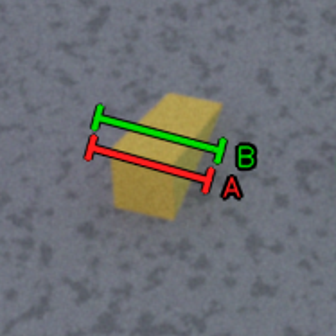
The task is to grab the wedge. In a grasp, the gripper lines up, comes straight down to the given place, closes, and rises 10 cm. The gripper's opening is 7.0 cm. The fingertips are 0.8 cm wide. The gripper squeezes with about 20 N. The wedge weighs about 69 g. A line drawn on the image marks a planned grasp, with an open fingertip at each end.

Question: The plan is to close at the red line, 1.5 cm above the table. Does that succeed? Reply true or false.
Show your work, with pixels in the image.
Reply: Open fingertips: [91, 147] and [208, 180]
Way in: clear.
The fingers overlap it by 2.1 cm from their tips.
Width at the pads: 3.4 cm
Once gripped, the pads press on it head-on.
Weight: about 69 g
Center of mass: [163, 152], 1.2 cm horizontally from the middle of where it's gripped
The pads can hold that.
Answer: true
